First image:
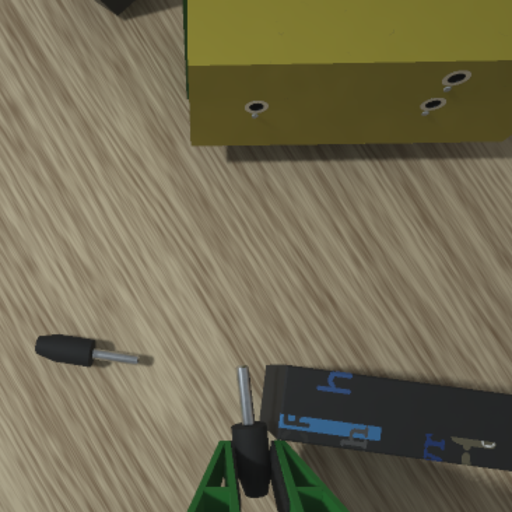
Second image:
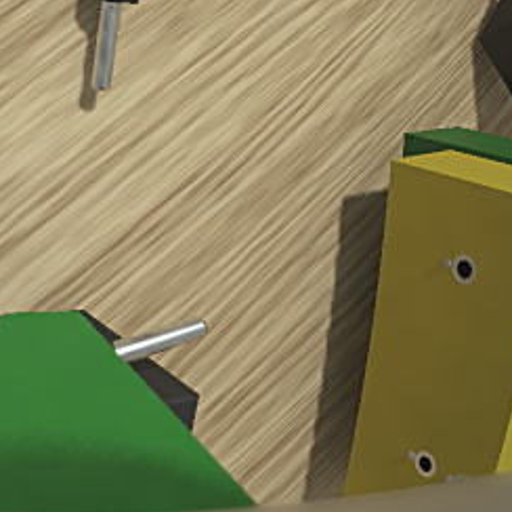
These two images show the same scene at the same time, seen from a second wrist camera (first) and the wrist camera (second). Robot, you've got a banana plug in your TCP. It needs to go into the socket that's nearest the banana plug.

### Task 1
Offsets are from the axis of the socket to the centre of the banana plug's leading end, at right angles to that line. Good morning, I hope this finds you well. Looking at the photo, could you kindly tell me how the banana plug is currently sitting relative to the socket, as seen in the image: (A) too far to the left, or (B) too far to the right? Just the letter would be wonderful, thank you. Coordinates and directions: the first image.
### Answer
A
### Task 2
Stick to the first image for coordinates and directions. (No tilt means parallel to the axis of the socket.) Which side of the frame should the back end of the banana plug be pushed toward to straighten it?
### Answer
Left
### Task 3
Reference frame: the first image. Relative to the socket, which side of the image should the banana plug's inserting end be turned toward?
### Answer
Right
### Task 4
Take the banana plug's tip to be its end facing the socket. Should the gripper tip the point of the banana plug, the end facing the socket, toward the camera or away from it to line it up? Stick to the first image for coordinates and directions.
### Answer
Away from it
